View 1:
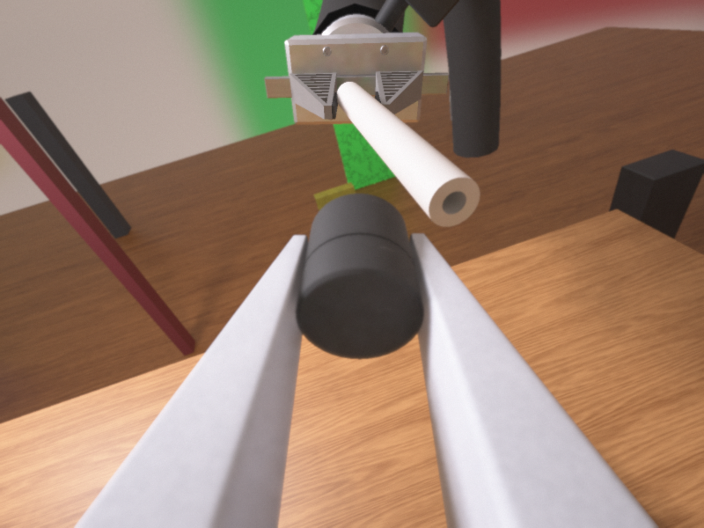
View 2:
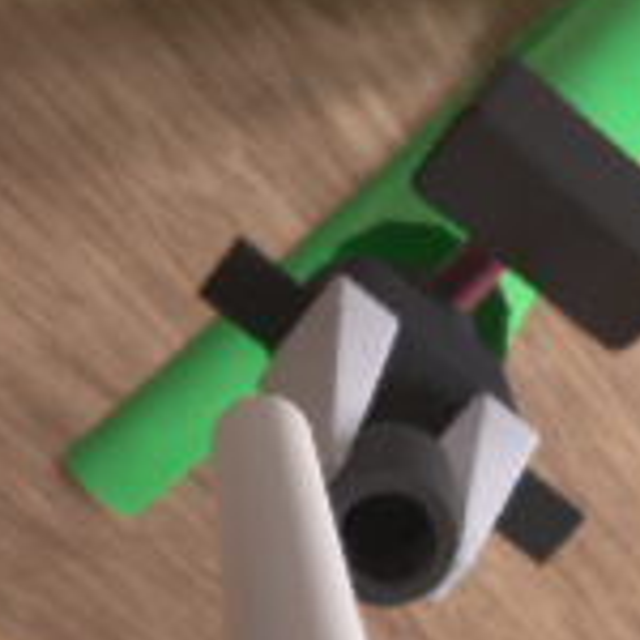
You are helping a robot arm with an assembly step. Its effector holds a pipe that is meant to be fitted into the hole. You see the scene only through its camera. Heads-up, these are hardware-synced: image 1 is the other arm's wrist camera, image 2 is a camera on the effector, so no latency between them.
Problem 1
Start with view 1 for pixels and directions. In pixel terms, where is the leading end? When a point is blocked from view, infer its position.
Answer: (454, 203)

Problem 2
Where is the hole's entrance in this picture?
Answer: (358, 236)

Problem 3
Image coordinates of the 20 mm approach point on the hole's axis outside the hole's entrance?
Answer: (358, 199)

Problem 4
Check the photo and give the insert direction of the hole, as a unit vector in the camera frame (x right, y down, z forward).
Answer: [-0.01, 0.61, -0.79]

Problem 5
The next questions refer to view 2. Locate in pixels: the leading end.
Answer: (259, 440)

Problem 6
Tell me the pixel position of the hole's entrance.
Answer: (384, 539)

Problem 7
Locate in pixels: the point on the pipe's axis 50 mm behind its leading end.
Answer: (290, 623)

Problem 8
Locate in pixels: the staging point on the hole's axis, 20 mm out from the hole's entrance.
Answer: (379, 587)

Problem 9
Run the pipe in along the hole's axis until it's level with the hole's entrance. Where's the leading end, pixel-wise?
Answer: (269, 423)

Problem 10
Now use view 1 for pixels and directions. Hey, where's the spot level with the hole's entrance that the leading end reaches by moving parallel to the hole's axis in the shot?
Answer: (463, 222)

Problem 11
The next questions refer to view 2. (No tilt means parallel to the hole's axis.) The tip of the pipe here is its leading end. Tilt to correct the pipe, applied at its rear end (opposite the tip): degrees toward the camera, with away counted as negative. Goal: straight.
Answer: 5°

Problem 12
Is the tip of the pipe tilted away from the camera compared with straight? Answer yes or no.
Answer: no

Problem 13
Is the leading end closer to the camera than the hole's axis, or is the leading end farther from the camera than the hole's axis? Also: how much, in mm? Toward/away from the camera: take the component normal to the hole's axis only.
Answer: closer, 13.2 mm

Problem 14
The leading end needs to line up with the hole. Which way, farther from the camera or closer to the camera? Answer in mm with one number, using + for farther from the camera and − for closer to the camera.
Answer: 13.2

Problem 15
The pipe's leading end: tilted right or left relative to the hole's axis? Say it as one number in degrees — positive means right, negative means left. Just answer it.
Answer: -13

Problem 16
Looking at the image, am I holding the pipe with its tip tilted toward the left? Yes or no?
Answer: Yes

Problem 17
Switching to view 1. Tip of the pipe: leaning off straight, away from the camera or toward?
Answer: Away

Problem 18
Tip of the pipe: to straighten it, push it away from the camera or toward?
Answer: Toward
